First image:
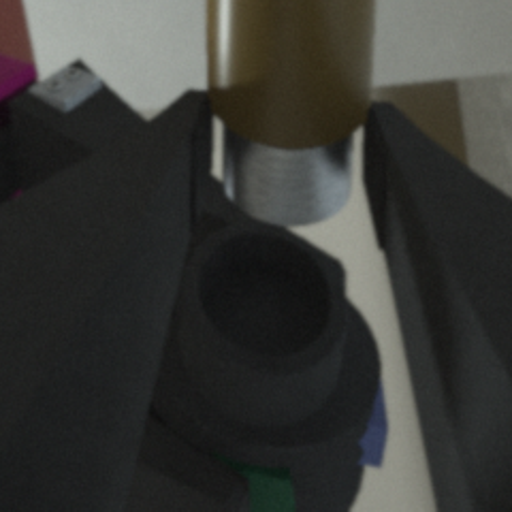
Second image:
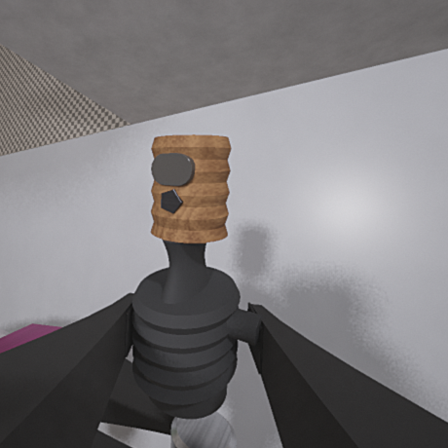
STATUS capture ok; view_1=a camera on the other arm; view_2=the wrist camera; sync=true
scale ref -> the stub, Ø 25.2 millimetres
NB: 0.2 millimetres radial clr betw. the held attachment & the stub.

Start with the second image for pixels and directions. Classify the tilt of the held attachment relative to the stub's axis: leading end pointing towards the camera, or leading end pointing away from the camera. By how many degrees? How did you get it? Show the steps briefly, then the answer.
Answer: If it were straight, the held attachment would be seen about 54° from end-on
It's seen about 49° from end-on
Its tail end leans 54 - 49 = 5° towards the camera, so its leading end points away from the camera
=> Away, 5°
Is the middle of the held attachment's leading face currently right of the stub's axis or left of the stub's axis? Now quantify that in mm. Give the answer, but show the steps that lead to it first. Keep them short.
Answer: Leading end at [185, 382], stub at [203, 427]
Gap along the axis ≈ 17.9 mm
Pushed straight on, it lands at [183, 426]
Its miss has a component of 19.8 px left
Scale that way ≈ 2.6 px/mm
Offset = 19.8 / 2.6 = 7.6 mm
=> Left, 7.6 mm
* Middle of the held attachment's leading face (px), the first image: [264, 288]
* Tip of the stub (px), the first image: [286, 184]
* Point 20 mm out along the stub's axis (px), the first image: [284, 270]
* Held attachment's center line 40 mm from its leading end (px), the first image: [248, 440]
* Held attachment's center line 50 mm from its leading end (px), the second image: [188, 259]
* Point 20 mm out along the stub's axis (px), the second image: [205, 378]
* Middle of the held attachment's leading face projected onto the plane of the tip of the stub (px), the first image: [265, 208]
